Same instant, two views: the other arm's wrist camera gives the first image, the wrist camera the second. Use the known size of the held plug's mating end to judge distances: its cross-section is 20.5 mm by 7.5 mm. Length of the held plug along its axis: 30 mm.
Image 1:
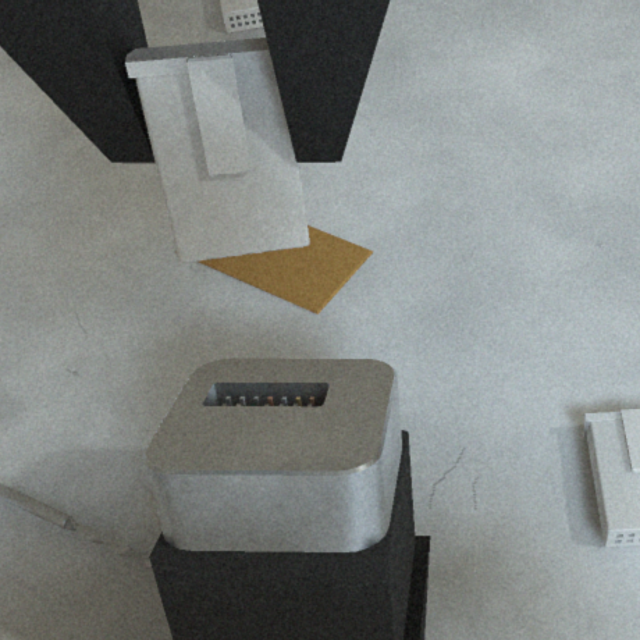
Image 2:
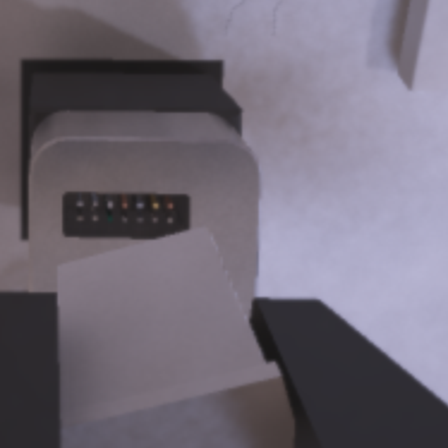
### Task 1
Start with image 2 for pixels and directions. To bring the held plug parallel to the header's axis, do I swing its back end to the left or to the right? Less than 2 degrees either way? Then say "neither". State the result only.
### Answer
neither

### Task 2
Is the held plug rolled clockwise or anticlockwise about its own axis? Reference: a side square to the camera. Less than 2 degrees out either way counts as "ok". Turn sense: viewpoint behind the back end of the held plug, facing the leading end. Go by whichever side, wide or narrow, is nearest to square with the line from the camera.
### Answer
anticlockwise

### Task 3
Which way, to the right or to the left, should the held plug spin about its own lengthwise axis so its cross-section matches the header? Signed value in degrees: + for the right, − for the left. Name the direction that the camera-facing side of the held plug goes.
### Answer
+18

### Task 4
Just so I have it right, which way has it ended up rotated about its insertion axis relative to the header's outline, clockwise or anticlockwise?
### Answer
Anticlockwise

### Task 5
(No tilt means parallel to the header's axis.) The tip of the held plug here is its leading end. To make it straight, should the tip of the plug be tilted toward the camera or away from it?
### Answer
The tip should be tilted 3° away from the camera.

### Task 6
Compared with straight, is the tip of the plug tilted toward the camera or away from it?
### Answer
The tip is tilted 3° toward the camera.

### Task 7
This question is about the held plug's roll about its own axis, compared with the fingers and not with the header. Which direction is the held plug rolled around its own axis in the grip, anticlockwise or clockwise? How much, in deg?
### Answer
anticlockwise, 18 degrees

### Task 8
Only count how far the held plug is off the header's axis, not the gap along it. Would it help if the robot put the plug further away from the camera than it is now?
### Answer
Yes

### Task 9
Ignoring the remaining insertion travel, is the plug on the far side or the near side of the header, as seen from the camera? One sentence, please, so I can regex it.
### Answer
It is on the near side.
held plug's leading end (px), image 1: (244,245)
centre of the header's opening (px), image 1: (267,394)
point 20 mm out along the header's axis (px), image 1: (249,288)
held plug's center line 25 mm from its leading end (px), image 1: (214,85)
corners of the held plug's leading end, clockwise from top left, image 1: (178,244), (304,228), (310,246), (179,264)
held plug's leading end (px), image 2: (138,270)
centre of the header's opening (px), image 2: (126,215)
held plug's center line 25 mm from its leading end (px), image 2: (166,403)
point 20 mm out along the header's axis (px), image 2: (139,274)
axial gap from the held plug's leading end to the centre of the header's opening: 25.9 mm
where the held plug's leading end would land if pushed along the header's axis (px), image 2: (121,195)
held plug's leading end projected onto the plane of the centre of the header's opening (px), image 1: (266,383)

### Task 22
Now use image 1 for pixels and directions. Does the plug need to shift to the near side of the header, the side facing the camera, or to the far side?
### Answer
near

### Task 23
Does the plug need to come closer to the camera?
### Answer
Yes.
